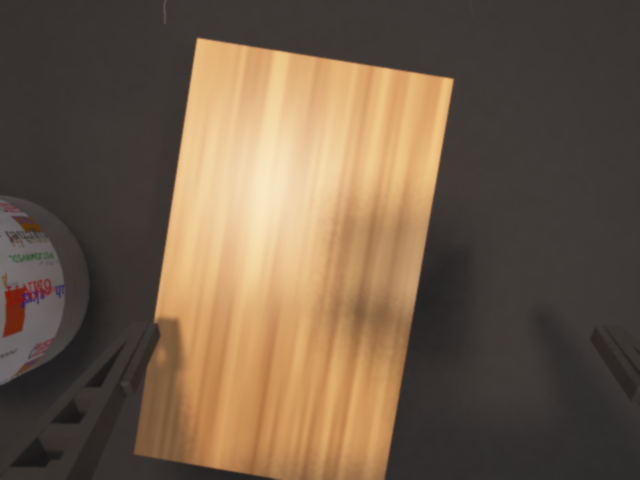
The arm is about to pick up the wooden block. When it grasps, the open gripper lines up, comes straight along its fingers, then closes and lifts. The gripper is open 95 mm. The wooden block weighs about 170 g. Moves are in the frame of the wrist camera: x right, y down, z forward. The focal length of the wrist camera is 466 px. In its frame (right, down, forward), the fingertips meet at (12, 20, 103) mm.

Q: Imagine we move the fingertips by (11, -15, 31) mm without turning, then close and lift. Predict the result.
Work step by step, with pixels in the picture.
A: Open fingertips: (236, 255) and (567, 256)
Their height above the table: 22 mm
Way in: a finger hits the wooden block at (200, 323).
Answer: A finger hits the wooden block on the way in.

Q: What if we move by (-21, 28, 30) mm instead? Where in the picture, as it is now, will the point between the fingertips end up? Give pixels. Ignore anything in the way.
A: (288, 407)

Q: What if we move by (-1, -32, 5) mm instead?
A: (365, 187)
